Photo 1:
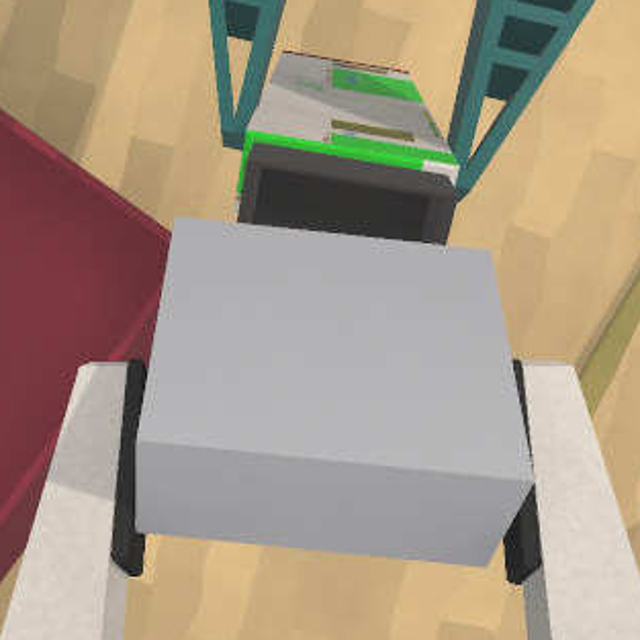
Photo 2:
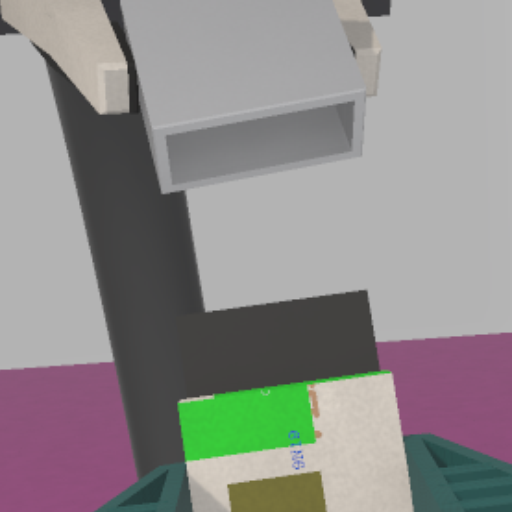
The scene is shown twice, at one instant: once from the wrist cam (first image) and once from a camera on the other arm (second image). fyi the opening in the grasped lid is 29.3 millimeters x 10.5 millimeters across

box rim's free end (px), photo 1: [344, 213]
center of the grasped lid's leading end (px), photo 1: [323, 281]
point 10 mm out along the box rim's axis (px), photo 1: [345, 234]
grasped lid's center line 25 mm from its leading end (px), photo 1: [323, 468]
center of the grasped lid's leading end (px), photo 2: [261, 143]
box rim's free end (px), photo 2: [271, 310]
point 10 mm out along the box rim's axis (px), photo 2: [261, 247]
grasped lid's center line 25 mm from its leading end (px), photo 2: [228, 36]
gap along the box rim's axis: 26.6 mm
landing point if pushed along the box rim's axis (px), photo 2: [287, 309]
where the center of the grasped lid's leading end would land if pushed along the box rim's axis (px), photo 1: [325, 215]
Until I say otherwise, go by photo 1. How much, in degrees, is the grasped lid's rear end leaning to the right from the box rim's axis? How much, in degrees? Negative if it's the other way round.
0
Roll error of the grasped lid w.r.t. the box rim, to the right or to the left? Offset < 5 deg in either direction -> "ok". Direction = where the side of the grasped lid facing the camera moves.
ok
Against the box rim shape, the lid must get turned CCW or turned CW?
CW
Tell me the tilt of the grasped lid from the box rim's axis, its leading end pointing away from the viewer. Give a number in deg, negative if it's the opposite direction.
-23
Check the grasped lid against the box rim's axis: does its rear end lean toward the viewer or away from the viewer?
away
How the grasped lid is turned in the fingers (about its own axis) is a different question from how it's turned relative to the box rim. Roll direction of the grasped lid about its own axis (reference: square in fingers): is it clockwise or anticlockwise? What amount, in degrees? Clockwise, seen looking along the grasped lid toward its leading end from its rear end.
clockwise, 9 deg
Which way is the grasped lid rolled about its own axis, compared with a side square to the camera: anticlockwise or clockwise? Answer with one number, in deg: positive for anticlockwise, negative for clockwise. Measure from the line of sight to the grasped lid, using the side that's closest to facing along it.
-9
